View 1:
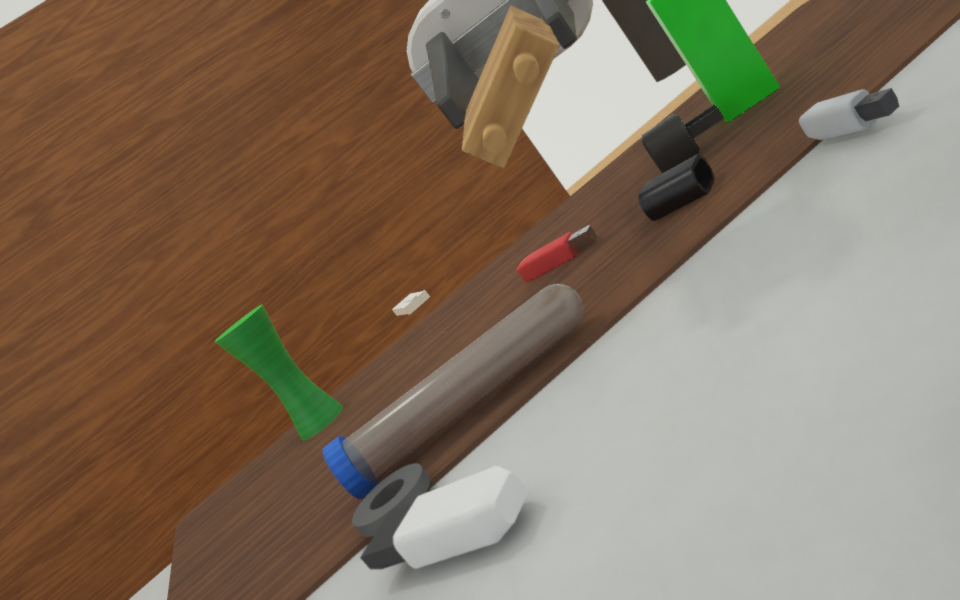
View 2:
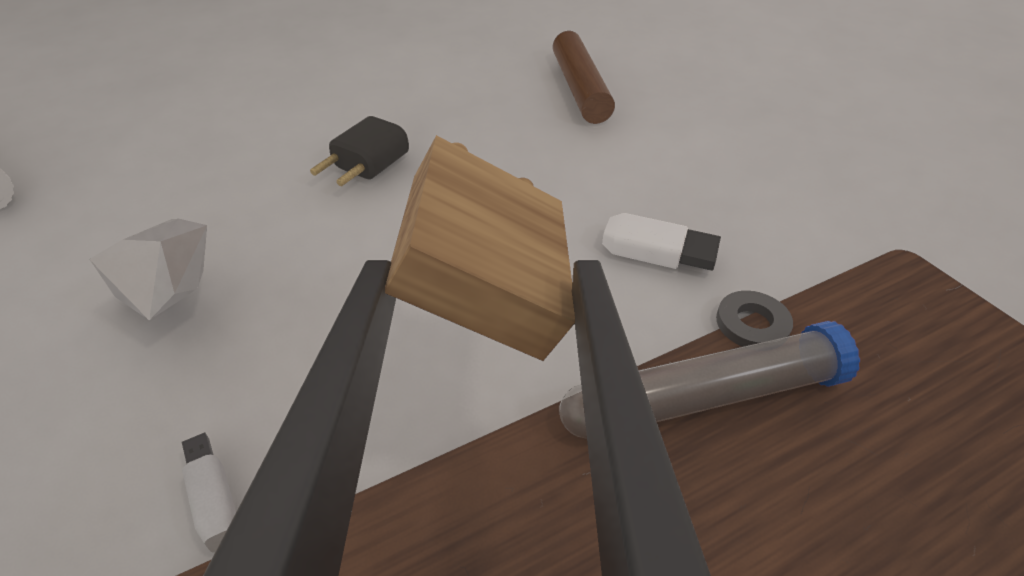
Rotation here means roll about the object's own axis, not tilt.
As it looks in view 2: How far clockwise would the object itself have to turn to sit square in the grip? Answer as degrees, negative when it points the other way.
-30.1

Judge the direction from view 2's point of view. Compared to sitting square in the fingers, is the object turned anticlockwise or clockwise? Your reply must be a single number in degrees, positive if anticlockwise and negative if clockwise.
-30.1

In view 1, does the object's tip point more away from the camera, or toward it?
Toward

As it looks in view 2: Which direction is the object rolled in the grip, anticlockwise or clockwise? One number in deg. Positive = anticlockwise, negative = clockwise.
-30.1

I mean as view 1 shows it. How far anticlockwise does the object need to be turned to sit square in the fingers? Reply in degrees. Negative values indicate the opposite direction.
-30.1
